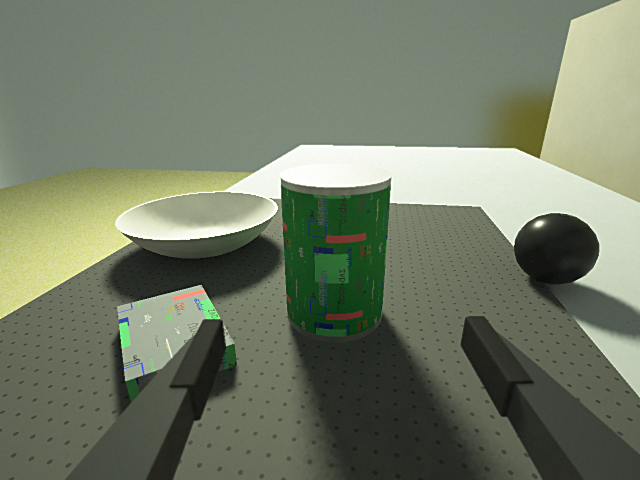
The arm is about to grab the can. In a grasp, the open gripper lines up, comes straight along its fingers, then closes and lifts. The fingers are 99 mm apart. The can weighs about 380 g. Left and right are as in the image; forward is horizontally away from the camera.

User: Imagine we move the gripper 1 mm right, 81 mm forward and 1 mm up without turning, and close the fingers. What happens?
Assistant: It slips out as the fingers close.
